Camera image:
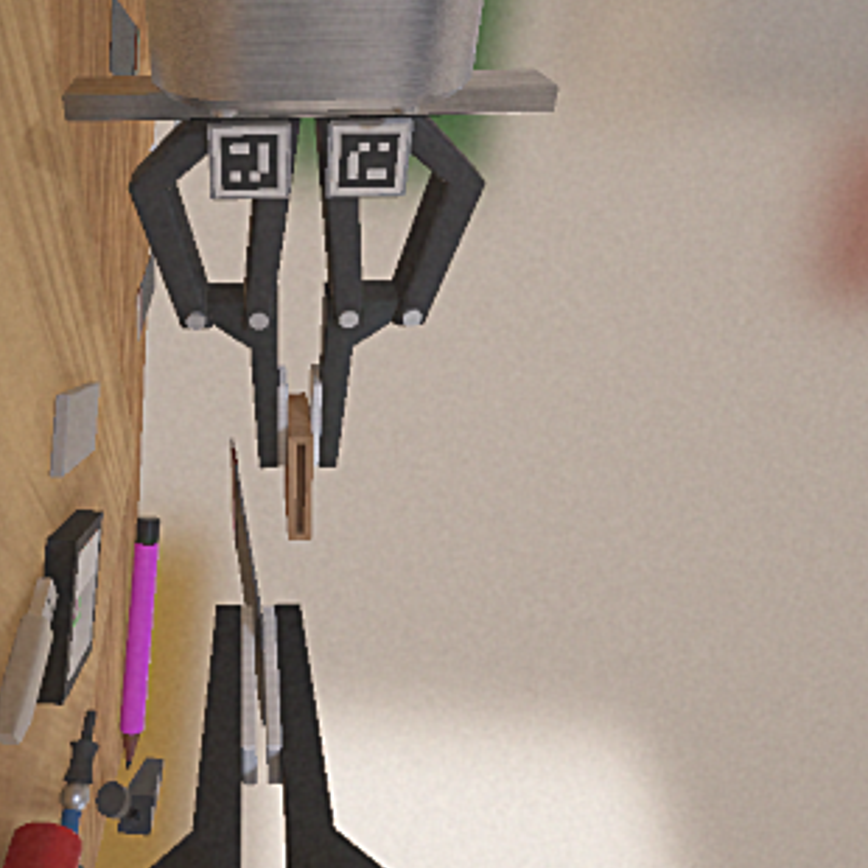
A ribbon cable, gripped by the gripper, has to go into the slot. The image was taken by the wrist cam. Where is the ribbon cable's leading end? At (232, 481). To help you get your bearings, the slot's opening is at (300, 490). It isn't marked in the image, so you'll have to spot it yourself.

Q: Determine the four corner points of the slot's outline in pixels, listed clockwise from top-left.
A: (296, 444), (305, 444), (304, 534), (295, 534)
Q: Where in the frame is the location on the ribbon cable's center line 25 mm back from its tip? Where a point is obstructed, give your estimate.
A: (243, 552)
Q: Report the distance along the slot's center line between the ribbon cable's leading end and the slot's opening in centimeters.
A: 0.15 cm
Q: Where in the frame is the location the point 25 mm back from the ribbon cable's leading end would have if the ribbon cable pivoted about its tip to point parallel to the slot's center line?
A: (231, 548)
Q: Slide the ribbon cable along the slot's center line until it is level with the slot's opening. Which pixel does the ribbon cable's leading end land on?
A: (232, 477)
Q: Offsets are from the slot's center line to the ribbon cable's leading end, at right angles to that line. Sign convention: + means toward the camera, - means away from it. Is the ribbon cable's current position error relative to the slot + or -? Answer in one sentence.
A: The error is +.
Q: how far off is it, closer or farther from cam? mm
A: closer, 5.2 mm
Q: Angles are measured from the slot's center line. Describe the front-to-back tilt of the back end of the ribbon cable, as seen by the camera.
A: Leaning away from the camera
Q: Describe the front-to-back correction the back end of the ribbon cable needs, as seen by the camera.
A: Leaning toward the camera
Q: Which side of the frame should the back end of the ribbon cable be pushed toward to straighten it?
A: Left
